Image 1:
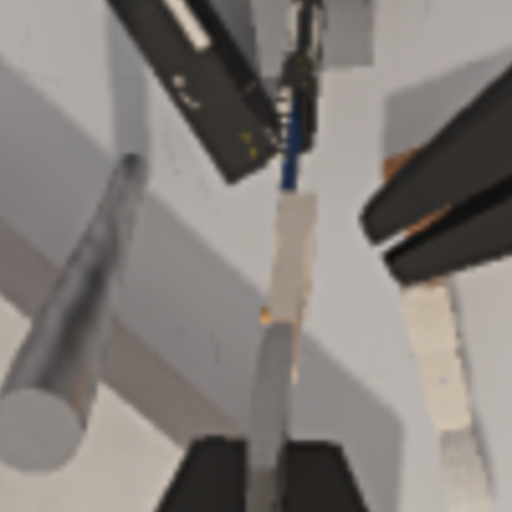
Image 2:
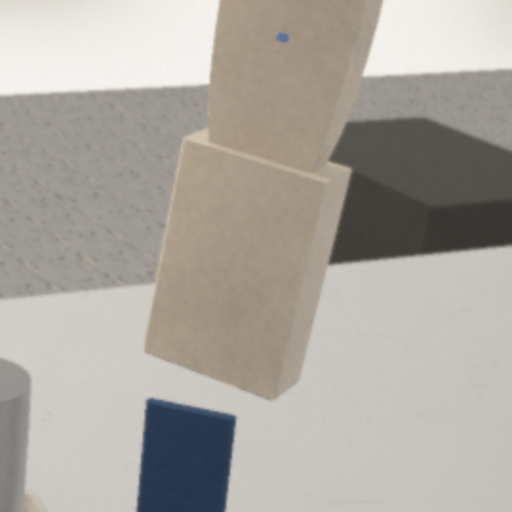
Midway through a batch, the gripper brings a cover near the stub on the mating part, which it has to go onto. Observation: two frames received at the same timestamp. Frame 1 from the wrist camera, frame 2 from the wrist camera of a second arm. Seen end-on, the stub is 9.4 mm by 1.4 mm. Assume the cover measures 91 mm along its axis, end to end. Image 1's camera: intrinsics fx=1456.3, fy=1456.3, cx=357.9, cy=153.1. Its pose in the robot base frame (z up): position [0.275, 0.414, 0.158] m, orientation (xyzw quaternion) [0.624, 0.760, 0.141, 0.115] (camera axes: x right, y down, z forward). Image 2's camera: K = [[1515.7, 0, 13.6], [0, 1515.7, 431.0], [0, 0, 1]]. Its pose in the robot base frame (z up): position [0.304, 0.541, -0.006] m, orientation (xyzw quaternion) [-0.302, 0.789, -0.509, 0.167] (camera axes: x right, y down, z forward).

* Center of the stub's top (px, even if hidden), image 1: (283, 236)
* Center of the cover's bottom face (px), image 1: (296, 232)
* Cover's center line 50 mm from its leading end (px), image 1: (280, 352)
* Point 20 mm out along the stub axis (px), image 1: (277, 288)
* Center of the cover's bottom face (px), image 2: (219, 367)
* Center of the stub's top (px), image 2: (190, 408)
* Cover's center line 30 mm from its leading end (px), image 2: (287, 58)
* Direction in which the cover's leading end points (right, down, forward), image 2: [-0.13, 0.88, 0.46]
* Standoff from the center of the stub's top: 6 mm
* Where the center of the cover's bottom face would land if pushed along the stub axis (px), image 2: (213, 426)
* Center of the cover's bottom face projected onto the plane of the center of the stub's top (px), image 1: (297, 217)
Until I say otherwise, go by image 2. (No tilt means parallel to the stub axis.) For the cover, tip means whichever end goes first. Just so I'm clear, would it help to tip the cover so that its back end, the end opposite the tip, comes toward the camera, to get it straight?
No
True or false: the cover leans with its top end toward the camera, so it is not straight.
True
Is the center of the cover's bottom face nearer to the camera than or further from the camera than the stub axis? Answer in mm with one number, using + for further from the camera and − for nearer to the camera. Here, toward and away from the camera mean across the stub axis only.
-4
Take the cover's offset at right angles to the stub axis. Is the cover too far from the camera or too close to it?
Too close to the camera, by 4 mm.
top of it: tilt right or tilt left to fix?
left
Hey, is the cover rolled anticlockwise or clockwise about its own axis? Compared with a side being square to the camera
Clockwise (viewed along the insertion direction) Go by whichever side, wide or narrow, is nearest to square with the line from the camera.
Clockwise
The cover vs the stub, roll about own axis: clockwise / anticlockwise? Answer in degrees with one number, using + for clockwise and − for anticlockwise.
10
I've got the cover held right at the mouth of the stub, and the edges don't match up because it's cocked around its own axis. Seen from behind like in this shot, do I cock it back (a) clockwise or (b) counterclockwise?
b
